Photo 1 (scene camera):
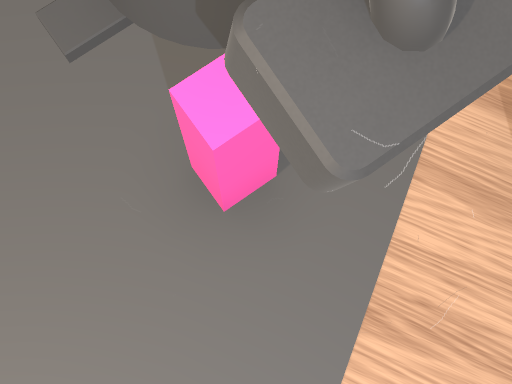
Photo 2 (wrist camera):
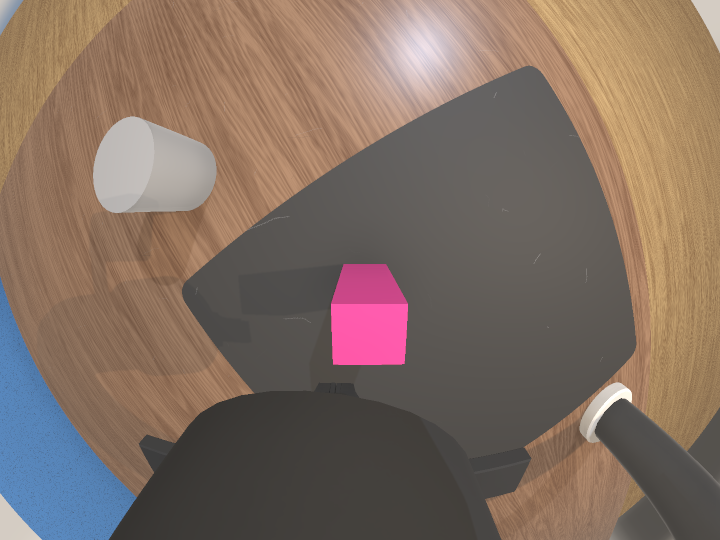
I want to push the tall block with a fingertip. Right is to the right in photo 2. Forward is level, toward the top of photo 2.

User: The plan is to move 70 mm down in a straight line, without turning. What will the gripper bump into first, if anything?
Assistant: The tall block
